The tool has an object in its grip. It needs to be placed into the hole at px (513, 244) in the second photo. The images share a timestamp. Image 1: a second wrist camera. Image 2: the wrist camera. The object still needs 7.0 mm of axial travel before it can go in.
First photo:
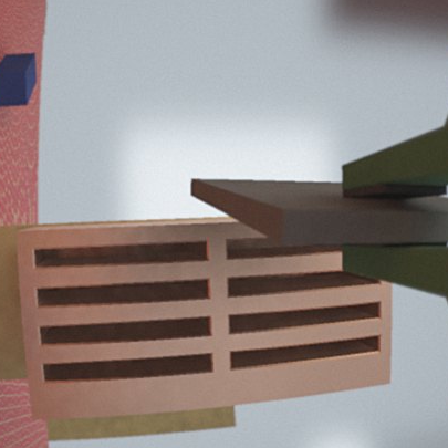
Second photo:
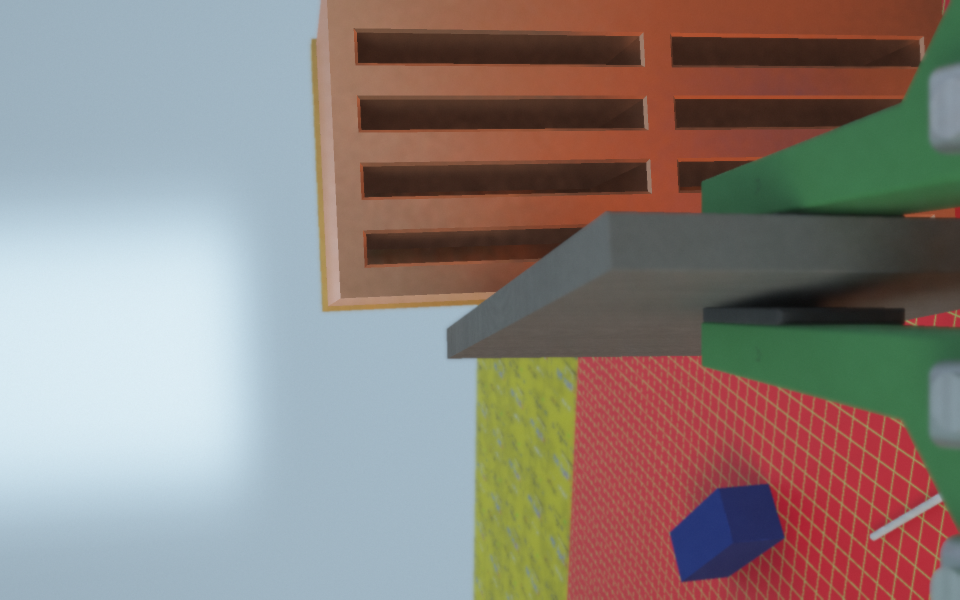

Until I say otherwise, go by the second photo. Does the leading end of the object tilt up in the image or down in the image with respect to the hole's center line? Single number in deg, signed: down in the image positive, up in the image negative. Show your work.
Leading end at x=593, y=342
50 mm back along its center line: x=693, y=309
If it were straight, that would be at x=695, y=345
The difference has a component of 36.1 px up in the image
At about 6.43 px/mm, that's 36.1 / 6.43 = 5.6 mm
Its rear end leans asin(5.6 / 50) = 6° that way, so its leading end points down in the image
Answer: 6
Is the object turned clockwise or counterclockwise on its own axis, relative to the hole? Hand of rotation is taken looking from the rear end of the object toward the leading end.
Clockwise
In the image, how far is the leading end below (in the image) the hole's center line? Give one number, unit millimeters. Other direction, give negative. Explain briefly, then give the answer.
Leading end at x=593, y=342, hole at x=513, y=244
Gap along the axis ≈ 7.0 mm
Pushed straight in, it lands at x=583, y=342
Its miss has a component of 107.3 px down in the image
Scale that way ≈ 4.71 px/mm
Offset = 107.3 / 4.71 = 22.8 mm
Answer: 22.8
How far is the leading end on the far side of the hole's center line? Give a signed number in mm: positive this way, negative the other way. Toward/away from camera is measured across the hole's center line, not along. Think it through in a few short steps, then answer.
The second photo: leading end at x=593, y=342, hole at x=513, y=244
The first photo: leading end at x=275, y=188, hole at x=307, y=245
Let g be the gap along the axis, d the offset away from the second photo's camera, and s the offset downward in the second photo
s ≈ 22.8 mm
In the second photo it looks 8.0 mm out along the axis: 0.25 g + 0.94 d - 0.22 s = 8.0
In the first photo it looks -14.3 mm out along the axis: 0.36 g - 0.89 d - 0.28 s = -14.3
Solving: g = 7.4 mm, d = 11.9 mm
Answer: 11.9
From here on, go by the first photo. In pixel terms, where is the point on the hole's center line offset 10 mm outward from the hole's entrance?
x=317, y=246
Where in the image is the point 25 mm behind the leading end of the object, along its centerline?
x=299, y=194
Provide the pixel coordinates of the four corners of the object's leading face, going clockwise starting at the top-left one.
x=190, y=178, x=353, y=182, x=352, y=198, x=190, y=195
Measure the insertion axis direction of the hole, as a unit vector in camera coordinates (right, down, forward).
[-0.20, -0.03, 0.98]
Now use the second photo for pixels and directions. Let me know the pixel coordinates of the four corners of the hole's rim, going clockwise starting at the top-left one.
x=366, y=233, x=650, y=225, x=652, y=254, x=367, y=264
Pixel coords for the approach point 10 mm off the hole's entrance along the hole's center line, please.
x=525, y=239
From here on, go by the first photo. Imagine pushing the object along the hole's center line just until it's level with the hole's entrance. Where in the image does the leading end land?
x=269, y=189
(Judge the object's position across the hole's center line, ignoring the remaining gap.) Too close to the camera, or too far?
Too close.
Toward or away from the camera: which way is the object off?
Toward the camera
